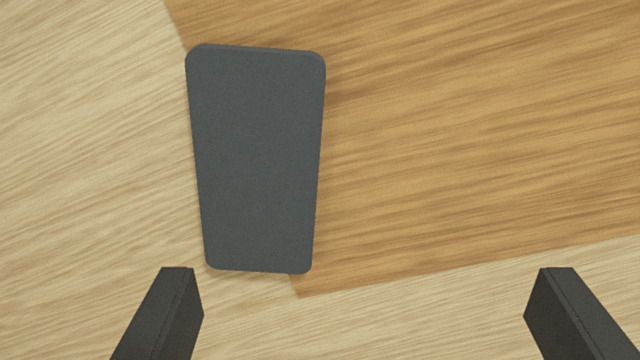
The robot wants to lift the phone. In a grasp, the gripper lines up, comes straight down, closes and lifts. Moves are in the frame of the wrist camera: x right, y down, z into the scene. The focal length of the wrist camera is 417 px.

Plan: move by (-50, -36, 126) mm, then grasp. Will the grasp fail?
No.

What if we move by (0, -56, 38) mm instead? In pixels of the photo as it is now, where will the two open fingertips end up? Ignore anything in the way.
(228, 118) and (479, 116)

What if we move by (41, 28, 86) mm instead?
(331, 300) and (524, 301)

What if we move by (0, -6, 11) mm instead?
(210, 261) and (511, 261)

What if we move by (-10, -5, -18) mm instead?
(140, 290) and (527, 290)

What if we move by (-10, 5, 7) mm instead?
(172, 301) and (484, 301)

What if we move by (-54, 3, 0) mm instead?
(14, 301) and (341, 302)

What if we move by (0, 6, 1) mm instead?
(200, 312) and (528, 313)
